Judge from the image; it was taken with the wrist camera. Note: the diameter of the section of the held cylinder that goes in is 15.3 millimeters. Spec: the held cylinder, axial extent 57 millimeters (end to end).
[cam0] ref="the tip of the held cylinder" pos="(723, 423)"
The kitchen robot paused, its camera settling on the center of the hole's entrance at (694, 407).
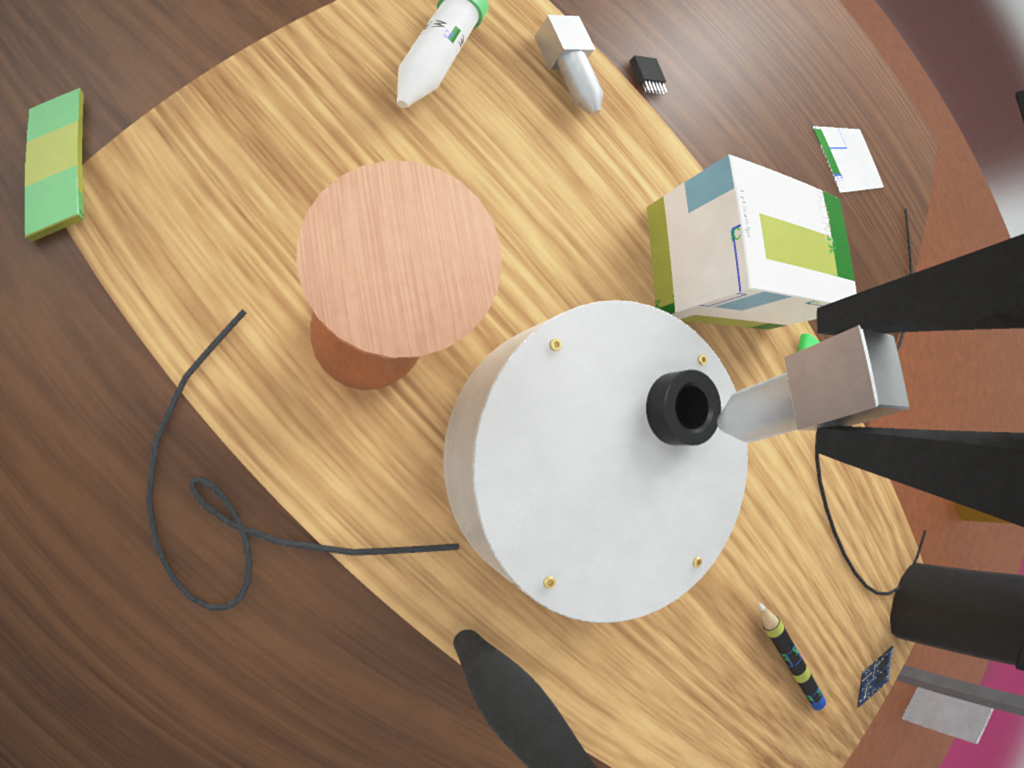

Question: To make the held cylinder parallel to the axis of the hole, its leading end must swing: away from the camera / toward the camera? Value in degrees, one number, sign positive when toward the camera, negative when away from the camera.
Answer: -3
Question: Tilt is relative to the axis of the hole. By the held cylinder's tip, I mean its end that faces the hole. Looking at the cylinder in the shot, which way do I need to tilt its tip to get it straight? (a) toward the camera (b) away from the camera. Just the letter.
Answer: b
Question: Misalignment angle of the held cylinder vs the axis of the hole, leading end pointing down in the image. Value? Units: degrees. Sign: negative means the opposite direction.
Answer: 11
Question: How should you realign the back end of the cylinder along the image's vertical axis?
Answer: Tilt it down
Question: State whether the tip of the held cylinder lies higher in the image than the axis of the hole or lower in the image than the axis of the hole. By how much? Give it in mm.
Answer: Lower, 6 mm
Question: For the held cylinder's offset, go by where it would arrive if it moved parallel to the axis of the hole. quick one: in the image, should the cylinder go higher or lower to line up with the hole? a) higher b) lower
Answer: a
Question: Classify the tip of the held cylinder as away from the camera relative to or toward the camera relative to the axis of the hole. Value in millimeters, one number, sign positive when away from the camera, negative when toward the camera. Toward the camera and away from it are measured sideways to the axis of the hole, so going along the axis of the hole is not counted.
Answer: -10
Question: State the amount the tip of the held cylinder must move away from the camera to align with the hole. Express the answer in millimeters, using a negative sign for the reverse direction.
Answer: 10
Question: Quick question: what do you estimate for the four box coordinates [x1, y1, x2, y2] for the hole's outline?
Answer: [678, 385, 710, 429]
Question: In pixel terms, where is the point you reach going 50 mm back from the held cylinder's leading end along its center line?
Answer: (863, 376)
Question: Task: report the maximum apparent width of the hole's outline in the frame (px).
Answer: 44 px
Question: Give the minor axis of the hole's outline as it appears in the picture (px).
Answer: 33 px
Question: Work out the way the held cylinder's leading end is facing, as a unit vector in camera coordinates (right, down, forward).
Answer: [-0.38, 0.28, 0.88]
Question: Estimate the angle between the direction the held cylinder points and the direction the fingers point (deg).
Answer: 16 degrees
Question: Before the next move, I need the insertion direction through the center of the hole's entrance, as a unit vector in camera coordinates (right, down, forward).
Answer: [-0.34, 0.09, 0.93]
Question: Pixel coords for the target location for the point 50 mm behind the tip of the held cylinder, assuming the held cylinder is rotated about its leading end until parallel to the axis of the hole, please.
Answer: (864, 417)
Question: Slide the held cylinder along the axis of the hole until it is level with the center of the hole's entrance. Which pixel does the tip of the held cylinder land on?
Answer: (673, 425)
